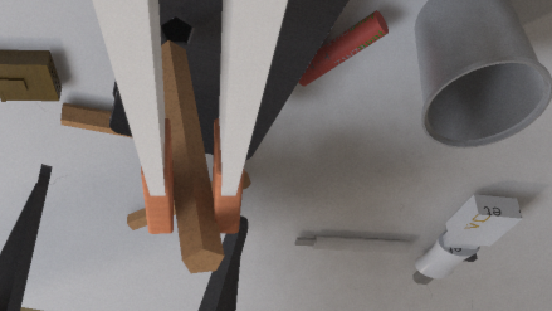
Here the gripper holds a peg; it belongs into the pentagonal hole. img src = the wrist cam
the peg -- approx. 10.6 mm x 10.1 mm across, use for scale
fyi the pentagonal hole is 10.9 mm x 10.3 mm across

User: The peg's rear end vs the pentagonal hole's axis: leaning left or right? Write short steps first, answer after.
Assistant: Tip at (169, 55)
50 mm back along its center line: (187, 162)
If it were straight, that would be at (162, 178)
The difference has a component of 23.5 px right
At about 3.49 px/mm, that's 23.5 / 3.49 = 6.7 mm
Its rear end leans asin(6.7 / 50) = 8° that way, so its tip points left
Answer: Right
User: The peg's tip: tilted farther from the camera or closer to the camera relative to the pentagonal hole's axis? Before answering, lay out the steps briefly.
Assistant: If it were straight, the peg would be seen about 43° from end-on
It's seen about 35° from end-on
Its rear end leans 43 - 35 = 8° closer to the camera, so its tip points farther from the camera
Answer: Farther
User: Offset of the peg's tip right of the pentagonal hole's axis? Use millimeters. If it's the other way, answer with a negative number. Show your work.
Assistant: Tip at (169, 55), pentagonal hole at (176, 32)
Gap along the axis ≈ 10.2 mm
Pushed straight in, it lands at (171, 33)
Its miss has a component of 5.7 px left
Scale that way ≈ 2.97 px/mm
Offset = 5.7 / 2.97 = 1.9 mm
Answer: -1.9
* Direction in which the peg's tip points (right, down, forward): [-0.17, -0.82, 0.54]
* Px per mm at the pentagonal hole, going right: 3.0
